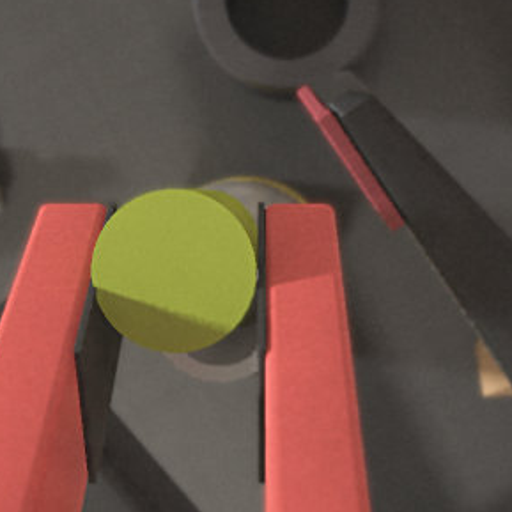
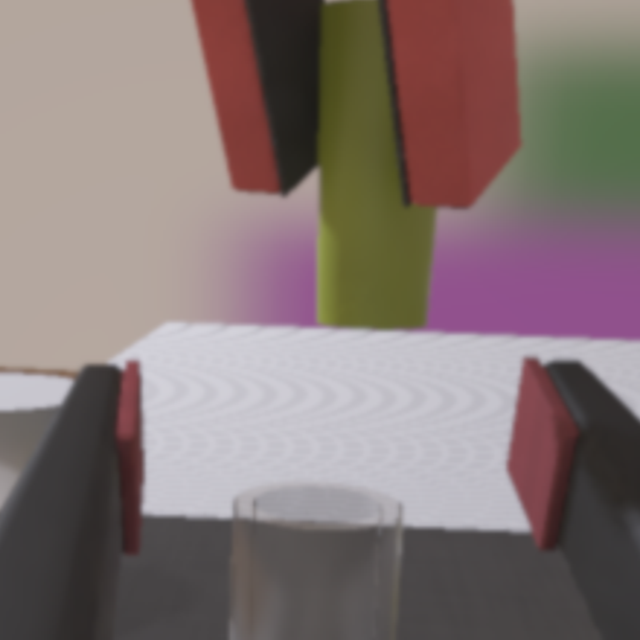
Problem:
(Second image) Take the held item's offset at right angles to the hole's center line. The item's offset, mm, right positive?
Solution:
5.3 mm
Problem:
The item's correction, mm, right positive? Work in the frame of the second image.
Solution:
-5.3 mm
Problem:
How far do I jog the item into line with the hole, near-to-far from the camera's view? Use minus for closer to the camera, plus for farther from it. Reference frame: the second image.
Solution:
-10.7 mm
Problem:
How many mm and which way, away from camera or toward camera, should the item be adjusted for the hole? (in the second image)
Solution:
10.7 mm toward the camera.
